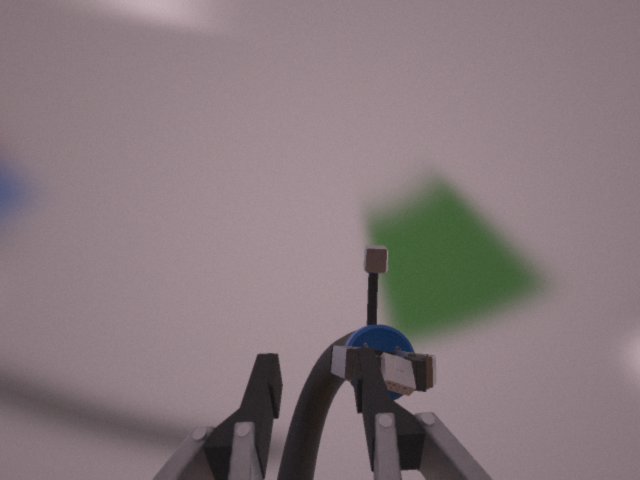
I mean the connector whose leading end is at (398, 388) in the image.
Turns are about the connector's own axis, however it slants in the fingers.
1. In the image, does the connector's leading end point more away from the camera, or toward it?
toward
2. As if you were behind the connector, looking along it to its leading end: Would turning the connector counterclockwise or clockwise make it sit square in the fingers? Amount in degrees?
clockwise, 16.2°
